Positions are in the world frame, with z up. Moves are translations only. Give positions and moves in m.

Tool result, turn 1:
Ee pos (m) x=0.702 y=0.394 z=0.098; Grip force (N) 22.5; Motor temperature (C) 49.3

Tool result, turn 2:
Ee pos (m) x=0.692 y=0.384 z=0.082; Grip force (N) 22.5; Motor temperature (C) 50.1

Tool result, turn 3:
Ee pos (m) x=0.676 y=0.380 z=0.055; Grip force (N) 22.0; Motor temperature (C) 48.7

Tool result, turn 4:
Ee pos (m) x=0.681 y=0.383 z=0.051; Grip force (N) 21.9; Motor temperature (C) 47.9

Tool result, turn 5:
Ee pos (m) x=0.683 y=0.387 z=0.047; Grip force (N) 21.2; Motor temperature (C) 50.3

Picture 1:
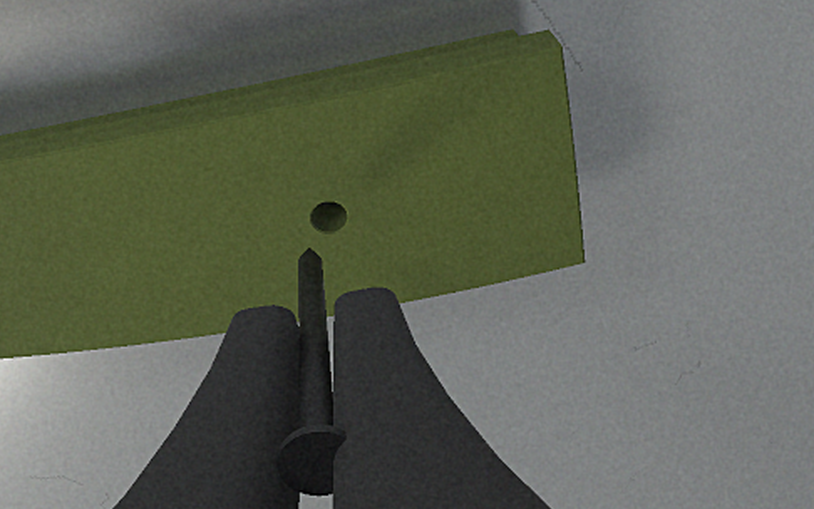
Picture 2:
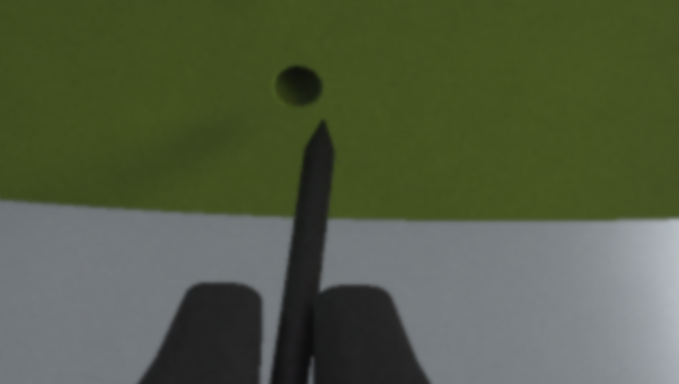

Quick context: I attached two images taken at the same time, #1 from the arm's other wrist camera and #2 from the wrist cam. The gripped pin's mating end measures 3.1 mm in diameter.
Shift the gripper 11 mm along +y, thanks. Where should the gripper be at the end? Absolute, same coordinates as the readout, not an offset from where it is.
x=0.683 y=0.398 z=0.047
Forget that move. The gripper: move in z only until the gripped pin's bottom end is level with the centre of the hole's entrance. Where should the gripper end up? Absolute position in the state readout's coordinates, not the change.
x=0.683 y=0.387 z=0.040
